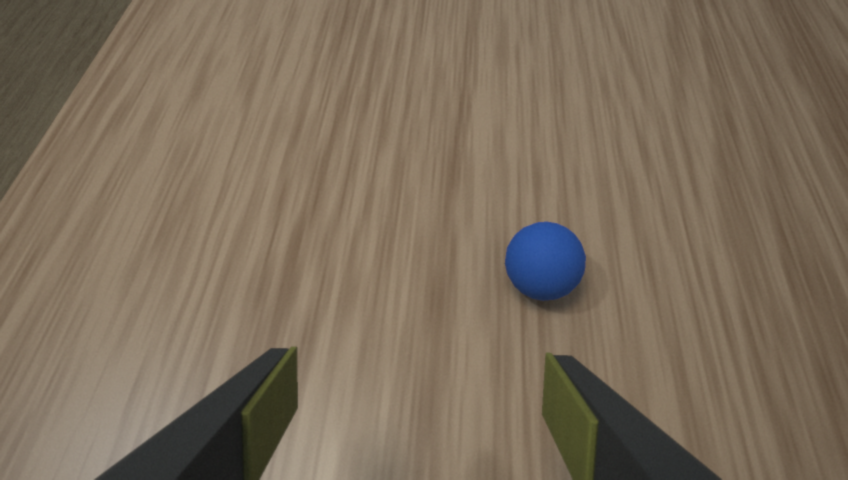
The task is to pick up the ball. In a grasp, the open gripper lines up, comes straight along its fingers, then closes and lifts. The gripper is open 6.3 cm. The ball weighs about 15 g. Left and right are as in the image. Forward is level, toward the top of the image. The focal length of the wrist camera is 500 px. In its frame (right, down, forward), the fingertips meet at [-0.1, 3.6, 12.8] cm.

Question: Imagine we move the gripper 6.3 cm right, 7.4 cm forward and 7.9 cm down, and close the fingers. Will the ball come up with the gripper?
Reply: Yes.

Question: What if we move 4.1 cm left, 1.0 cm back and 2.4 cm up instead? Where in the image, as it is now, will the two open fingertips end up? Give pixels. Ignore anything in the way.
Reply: [65, 393] and [372, 400]

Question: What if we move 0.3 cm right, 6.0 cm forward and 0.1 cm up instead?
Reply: [331, 189] and [528, 194]

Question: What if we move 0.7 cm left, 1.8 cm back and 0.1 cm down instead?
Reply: [257, 454] and [521, 460]

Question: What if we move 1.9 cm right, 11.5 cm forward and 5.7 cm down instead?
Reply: [394, 172] and [526, 175]

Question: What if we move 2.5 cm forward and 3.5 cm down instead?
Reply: [328, 333] and [512, 338]

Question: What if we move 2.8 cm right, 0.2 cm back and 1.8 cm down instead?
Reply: [406, 405] and [627, 410]

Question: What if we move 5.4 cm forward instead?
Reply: [320, 206] and [521, 211]
